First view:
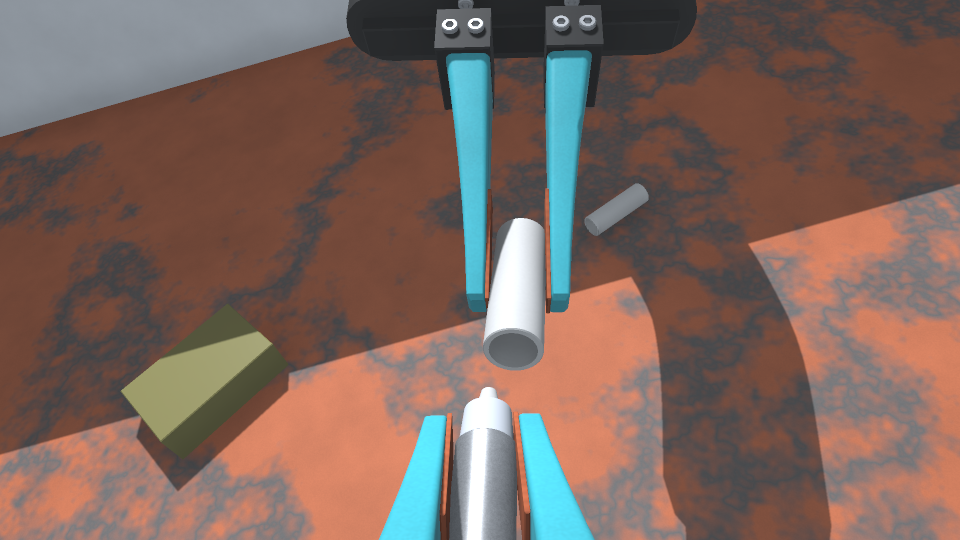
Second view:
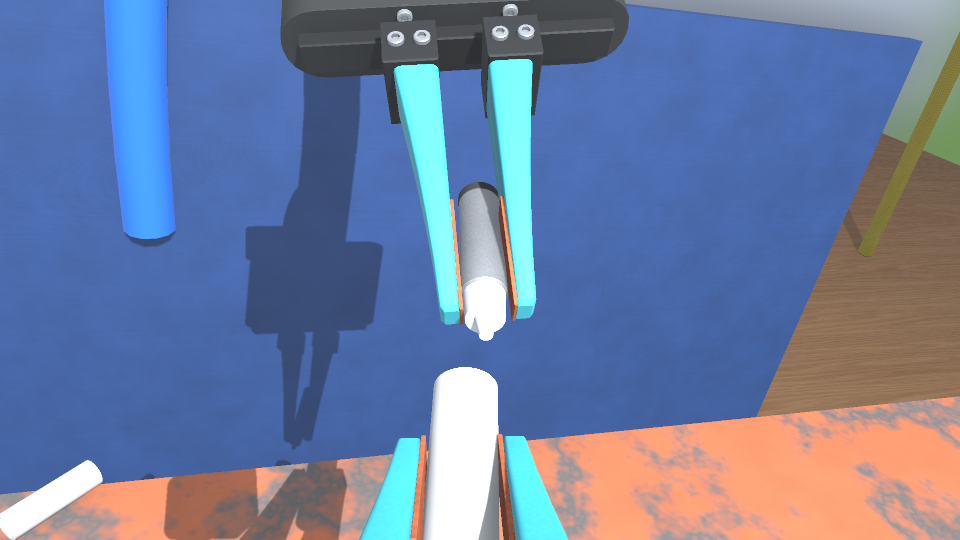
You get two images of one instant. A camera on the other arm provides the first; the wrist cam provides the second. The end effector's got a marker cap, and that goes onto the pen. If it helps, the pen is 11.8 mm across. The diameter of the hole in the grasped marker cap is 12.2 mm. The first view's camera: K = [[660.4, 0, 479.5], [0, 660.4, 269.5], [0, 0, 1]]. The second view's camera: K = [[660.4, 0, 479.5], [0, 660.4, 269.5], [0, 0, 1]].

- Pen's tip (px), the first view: (489, 392)
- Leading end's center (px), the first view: (513, 350)
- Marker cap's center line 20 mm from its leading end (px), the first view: (517, 297)
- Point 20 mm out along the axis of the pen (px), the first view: (492, 330)
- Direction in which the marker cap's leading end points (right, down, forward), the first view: [-0.09, 0.63, -0.77]
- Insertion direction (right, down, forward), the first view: [-0.05, 0.63, -0.77]
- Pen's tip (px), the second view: (486, 335)
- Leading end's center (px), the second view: (465, 387)
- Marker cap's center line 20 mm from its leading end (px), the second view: (463, 460)
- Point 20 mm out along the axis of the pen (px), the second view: (489, 399)
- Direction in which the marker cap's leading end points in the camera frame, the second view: [0.01, -0.65, 0.76]
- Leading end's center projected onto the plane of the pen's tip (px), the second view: (464, 341)
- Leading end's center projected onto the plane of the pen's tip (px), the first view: (512, 397)
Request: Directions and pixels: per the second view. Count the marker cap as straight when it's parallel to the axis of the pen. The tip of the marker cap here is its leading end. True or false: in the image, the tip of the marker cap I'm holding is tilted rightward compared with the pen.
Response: True
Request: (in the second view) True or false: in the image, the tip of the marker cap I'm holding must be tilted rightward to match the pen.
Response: False
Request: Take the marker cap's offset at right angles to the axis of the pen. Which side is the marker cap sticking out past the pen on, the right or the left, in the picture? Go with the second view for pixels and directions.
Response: left
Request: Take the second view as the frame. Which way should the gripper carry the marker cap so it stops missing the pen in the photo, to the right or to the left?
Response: It should carry it to the right.
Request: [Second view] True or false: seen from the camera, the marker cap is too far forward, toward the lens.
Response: False
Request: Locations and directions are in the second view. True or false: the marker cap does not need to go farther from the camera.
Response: True
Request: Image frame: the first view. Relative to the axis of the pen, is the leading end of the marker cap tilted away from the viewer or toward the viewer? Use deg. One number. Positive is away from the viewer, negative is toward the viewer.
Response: 0
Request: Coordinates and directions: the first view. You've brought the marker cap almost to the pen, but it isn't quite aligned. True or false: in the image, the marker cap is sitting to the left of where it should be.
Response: False
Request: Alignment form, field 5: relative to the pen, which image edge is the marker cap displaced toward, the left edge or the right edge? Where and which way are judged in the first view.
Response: Right edge
